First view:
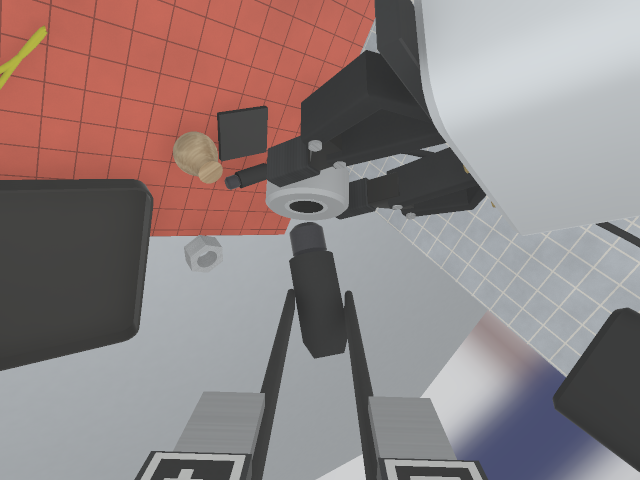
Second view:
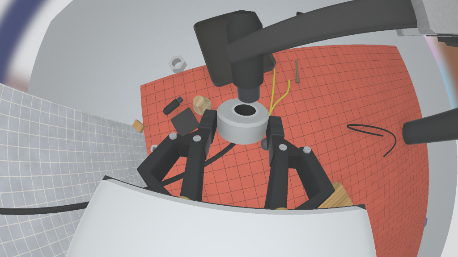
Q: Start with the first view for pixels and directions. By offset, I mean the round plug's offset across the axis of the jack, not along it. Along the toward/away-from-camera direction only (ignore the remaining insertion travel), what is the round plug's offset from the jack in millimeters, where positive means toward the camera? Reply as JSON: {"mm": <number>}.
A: {"mm": 2.3}
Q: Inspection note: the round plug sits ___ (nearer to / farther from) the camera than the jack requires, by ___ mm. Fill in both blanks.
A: Nearer to, 2.3 mm
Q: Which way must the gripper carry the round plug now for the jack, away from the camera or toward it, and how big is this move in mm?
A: Away from the camera, 2.3 mm.
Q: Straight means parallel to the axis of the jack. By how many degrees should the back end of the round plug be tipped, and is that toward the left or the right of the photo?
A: 12.3°, toward the left.
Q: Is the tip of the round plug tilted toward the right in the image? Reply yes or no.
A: no
